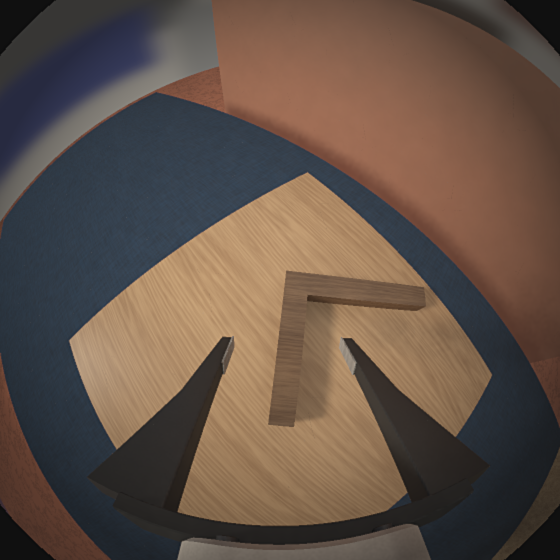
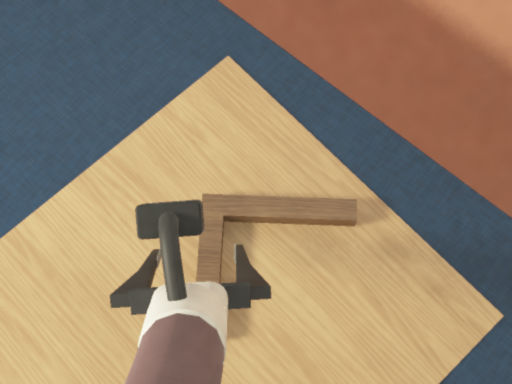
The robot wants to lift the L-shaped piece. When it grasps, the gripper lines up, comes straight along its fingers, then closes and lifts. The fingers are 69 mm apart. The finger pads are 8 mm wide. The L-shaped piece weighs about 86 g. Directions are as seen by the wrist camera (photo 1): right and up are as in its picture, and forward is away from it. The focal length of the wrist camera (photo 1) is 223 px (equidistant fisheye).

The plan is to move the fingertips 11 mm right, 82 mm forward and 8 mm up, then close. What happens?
It's held firmly, and lifts cleanly.

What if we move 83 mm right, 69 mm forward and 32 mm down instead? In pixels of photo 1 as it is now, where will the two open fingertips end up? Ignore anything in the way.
(334, 353) and (395, 348)

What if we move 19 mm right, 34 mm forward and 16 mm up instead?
(266, 310) and (351, 311)

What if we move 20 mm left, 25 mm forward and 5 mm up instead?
(215, 325) and (305, 328)

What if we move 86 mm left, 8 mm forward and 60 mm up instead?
(132, 253) and (212, 252)
